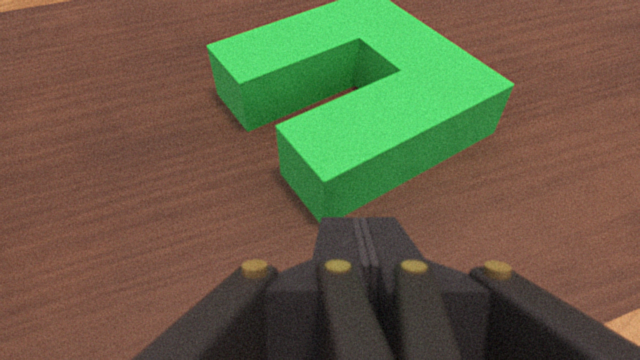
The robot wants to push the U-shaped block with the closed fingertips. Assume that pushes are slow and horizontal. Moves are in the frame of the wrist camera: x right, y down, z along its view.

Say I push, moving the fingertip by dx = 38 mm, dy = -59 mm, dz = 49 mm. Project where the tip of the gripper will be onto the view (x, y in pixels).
(447, 72)

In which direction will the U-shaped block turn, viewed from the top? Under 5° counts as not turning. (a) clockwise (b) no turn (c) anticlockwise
c

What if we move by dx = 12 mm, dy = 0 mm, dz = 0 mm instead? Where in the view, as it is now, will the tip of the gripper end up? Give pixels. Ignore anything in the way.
(404, 248)
